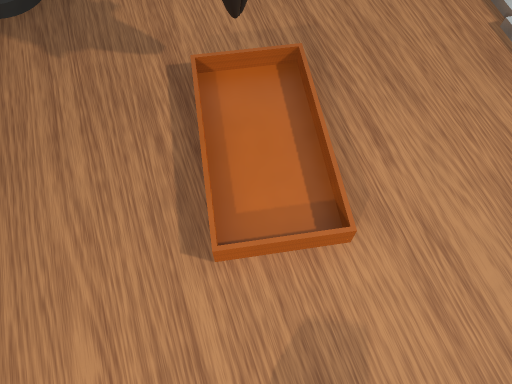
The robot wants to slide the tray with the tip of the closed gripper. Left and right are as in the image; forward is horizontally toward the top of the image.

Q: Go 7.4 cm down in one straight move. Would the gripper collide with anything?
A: Yes
